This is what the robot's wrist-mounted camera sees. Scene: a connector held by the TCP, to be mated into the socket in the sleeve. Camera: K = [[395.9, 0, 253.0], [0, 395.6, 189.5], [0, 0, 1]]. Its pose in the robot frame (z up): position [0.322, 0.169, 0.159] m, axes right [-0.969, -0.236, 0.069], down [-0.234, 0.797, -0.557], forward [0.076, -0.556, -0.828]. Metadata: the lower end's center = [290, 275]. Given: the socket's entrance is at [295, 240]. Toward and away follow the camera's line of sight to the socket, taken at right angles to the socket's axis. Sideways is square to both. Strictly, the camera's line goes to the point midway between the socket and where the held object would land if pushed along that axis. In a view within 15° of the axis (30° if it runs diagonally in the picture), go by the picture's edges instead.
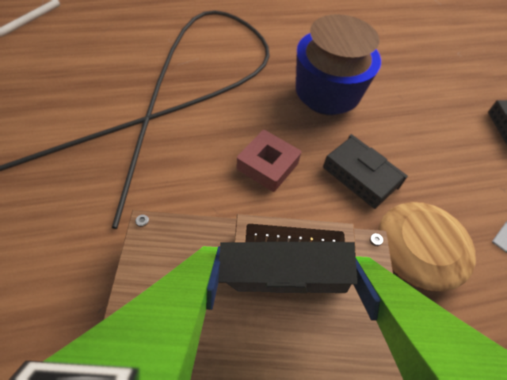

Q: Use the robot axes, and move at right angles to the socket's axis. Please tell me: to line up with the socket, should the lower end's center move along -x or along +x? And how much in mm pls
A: +x, 0.2 mm
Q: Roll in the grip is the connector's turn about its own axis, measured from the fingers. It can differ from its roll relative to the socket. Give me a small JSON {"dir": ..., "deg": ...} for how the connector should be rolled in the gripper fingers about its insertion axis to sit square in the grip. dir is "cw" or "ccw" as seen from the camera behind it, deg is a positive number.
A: {"dir": "cw", "deg": 2}
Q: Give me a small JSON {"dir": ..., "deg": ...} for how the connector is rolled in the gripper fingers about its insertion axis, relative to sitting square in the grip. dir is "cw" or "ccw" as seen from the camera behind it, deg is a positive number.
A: {"dir": "ccw", "deg": 2}
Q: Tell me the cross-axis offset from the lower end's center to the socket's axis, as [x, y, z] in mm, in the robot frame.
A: [0.2, -16.7, 0.0]
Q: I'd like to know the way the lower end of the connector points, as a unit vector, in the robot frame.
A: [-0.16, -0.25, -0.95]
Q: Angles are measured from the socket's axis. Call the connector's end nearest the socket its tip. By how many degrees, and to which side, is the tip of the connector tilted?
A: 7° to the right
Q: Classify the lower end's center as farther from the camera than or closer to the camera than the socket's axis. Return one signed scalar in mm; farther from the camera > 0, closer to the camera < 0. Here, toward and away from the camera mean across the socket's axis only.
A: -16.5
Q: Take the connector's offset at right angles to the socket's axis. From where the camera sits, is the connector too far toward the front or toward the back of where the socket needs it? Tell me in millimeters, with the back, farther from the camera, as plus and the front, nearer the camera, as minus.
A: -16.5 mm
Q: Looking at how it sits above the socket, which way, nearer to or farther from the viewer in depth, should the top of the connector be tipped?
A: Away from the viewer
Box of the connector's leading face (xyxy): [235, 259, 348, 293]
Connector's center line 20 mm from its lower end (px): [286, 263]
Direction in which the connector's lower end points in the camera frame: [0.15, 0.37, 0.92]
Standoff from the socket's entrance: 6.7 mm
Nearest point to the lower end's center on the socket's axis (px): [298, 232]
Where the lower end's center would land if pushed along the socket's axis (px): [287, 282]
